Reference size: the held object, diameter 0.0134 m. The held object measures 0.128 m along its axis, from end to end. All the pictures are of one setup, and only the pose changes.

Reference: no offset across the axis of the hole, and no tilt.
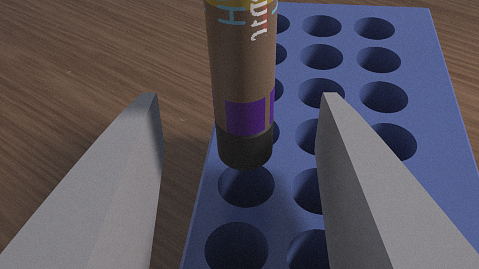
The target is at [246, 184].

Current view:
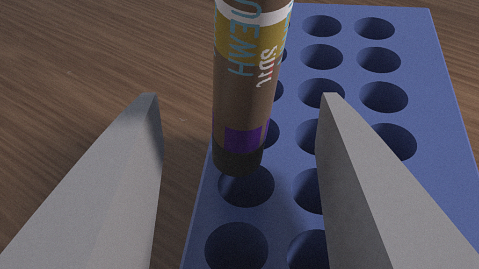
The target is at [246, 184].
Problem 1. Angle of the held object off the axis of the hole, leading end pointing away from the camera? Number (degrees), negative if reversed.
10.3
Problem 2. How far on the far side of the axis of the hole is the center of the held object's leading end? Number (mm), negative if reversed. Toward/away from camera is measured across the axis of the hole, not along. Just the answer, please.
5.4
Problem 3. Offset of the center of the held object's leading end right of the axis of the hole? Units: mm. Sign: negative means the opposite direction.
-2.2
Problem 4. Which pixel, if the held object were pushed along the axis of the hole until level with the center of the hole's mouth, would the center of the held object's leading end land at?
[237, 168]
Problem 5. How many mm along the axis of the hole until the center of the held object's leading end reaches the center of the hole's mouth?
5.0 mm

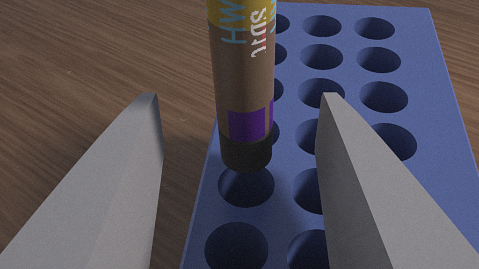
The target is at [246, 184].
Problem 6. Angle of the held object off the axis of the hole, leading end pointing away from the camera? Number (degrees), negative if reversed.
1.0
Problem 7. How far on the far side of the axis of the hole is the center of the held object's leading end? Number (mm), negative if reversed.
4.2
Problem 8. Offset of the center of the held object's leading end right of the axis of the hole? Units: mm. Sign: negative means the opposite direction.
0.3
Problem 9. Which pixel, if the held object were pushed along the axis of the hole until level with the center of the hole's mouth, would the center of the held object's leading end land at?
[246, 171]
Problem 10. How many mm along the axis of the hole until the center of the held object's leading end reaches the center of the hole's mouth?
6.8 mm

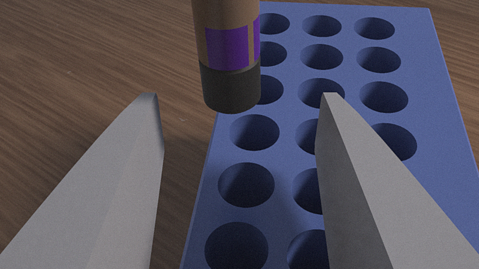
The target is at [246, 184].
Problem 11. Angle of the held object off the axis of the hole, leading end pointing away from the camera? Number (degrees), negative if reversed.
-2.3
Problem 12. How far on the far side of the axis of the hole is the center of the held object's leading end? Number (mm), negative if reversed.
5.7
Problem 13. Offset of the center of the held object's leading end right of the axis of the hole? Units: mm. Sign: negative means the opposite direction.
-2.5
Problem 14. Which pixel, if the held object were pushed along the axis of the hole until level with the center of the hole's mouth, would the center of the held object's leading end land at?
[236, 168]
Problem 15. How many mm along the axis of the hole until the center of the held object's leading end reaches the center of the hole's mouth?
25.6 mm

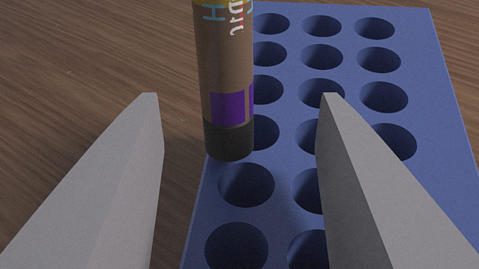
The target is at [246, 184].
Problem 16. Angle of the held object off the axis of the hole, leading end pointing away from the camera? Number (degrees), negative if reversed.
-8.2
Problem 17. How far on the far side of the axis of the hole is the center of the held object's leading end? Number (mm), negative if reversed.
9.8
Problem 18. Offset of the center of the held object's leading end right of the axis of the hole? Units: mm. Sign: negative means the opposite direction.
-4.0
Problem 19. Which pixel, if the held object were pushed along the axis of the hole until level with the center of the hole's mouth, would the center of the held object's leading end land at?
[230, 157]
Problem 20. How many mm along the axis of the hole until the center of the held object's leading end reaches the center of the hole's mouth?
3.7 mm

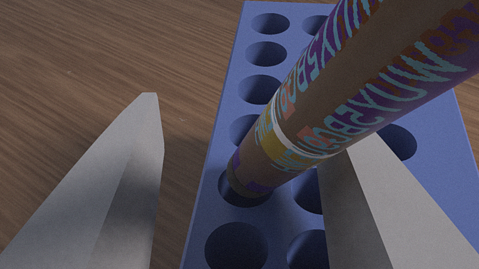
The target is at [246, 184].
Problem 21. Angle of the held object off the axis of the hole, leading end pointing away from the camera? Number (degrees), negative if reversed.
29.6
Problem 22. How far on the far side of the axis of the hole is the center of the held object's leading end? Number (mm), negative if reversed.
0.7
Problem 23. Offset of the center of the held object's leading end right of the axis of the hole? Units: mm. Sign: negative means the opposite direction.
1.4
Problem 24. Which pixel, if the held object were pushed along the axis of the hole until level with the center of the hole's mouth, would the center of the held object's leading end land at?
[251, 181]
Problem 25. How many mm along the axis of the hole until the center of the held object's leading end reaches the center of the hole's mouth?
3.7 mm

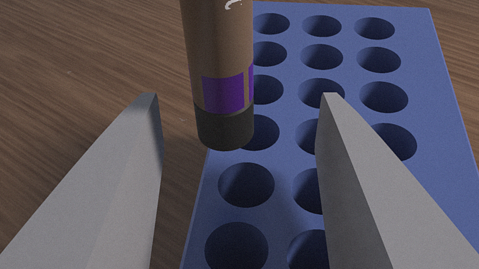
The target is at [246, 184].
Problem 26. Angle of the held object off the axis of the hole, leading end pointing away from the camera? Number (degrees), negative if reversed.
0.0
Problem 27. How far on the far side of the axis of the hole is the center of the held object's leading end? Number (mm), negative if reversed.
1.2
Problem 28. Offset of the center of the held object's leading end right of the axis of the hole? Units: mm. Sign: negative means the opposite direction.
-4.4
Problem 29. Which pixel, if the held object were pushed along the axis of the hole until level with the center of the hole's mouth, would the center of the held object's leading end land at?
[229, 181]
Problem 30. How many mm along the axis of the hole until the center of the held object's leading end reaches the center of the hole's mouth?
18.6 mm

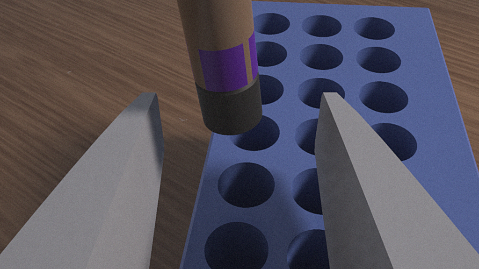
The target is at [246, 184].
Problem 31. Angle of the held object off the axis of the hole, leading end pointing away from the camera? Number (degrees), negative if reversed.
-2.9
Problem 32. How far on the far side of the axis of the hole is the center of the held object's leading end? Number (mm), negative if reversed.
-0.6
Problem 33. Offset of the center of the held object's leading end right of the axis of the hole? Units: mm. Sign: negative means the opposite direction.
-2.5
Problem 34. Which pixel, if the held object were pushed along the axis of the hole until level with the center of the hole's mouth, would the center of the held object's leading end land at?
[236, 186]
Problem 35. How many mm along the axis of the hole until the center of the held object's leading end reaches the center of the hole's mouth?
25.2 mm
